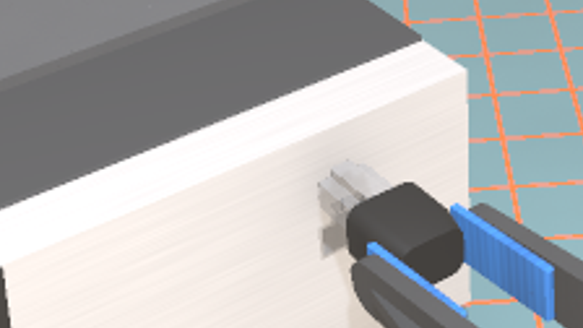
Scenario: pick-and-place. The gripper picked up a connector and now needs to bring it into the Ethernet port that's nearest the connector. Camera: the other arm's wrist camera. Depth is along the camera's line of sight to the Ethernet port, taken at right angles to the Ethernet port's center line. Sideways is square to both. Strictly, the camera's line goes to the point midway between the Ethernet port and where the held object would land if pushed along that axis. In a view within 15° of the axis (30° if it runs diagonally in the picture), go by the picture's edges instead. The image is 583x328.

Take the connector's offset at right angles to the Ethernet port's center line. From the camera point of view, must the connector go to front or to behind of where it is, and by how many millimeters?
To behind, 12.8 mm

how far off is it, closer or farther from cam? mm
closer, 12.8 mm

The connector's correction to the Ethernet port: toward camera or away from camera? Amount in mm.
Away from camera, 12.8 mm.

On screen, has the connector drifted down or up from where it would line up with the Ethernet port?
Up

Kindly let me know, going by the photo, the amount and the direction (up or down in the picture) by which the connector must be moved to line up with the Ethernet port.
Down, 7.0 mm

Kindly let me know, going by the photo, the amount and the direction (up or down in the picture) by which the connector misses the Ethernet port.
Up, 7.0 mm
